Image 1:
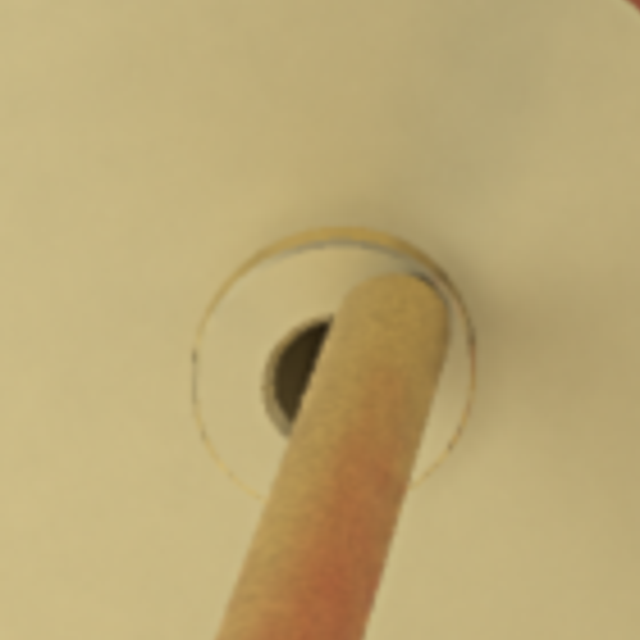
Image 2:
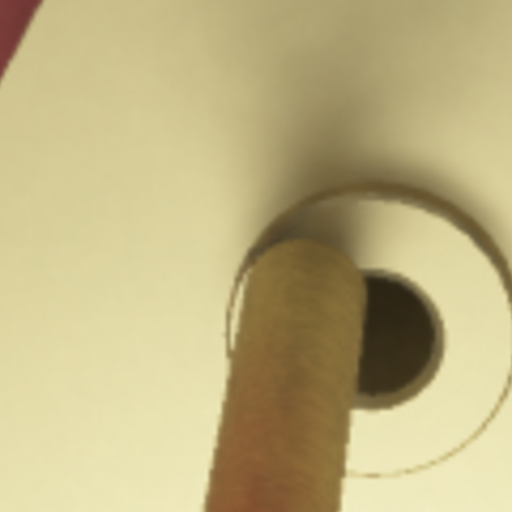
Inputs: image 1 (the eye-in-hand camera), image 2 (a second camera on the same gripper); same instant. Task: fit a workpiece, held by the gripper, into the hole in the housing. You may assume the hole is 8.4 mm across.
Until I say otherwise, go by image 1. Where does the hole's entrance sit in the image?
(332, 384)
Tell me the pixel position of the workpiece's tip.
(391, 333)
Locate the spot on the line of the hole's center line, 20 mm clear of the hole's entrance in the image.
(335, 510)
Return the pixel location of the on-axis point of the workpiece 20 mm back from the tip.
(350, 455)
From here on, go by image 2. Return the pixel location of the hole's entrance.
(371, 340)
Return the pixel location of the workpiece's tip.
(305, 295)
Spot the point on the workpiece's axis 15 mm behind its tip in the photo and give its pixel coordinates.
(287, 408)
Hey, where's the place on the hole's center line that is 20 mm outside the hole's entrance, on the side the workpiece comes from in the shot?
(346, 451)
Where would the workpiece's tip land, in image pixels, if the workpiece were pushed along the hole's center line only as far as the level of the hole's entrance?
(306, 291)
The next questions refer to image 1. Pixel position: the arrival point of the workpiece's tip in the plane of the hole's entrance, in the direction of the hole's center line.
(391, 328)
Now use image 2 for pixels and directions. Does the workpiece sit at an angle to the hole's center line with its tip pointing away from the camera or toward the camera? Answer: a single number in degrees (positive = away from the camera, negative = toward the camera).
-8
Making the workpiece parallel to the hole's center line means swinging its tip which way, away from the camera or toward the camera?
Away
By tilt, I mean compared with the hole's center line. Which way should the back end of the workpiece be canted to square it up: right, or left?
It should be canted left.
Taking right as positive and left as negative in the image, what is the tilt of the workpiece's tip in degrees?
-3°
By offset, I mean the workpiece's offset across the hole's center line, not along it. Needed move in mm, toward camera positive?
-2 mm
